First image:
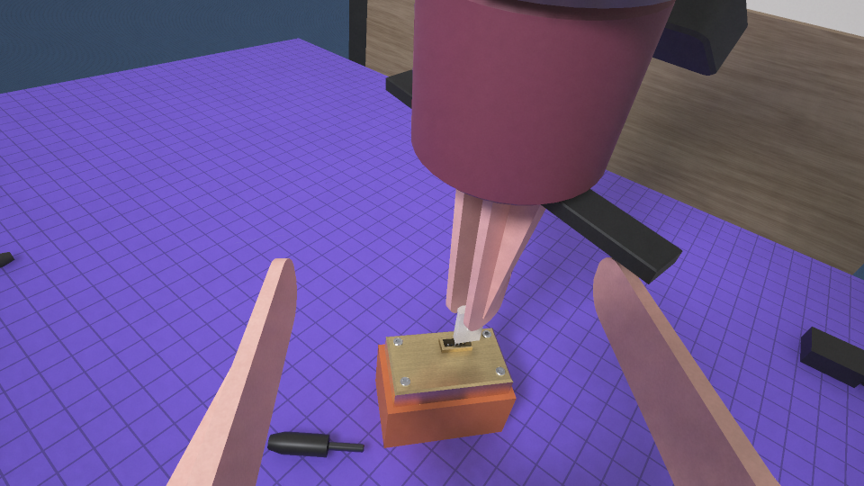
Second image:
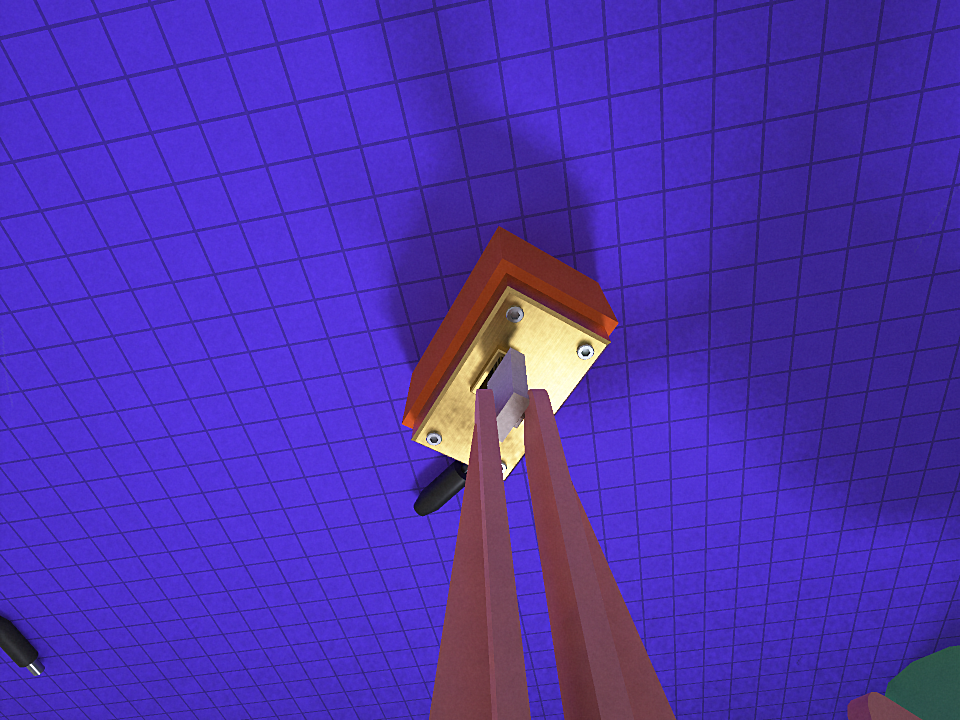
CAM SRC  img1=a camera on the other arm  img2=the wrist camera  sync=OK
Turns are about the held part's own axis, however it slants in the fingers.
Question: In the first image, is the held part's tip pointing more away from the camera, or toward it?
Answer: away

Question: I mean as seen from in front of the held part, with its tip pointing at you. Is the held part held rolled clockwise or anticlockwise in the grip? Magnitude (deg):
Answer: 26° anticlockwise
